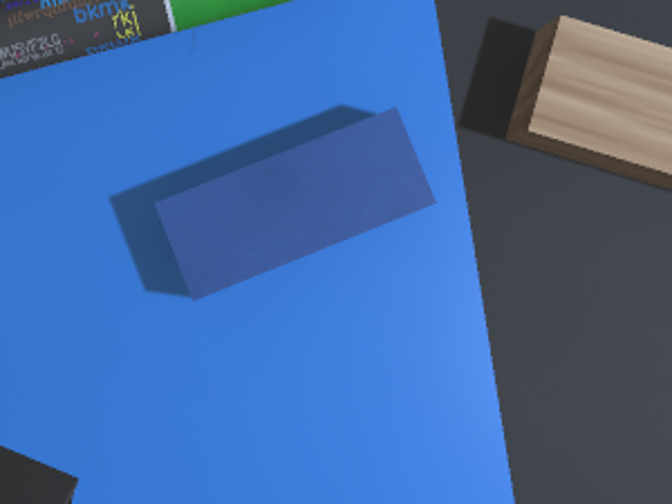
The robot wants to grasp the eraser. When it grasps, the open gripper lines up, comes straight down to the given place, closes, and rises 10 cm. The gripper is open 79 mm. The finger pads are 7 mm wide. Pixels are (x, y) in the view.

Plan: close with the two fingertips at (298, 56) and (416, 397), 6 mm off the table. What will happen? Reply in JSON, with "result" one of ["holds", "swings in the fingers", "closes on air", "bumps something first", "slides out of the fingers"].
{"result": "holds"}
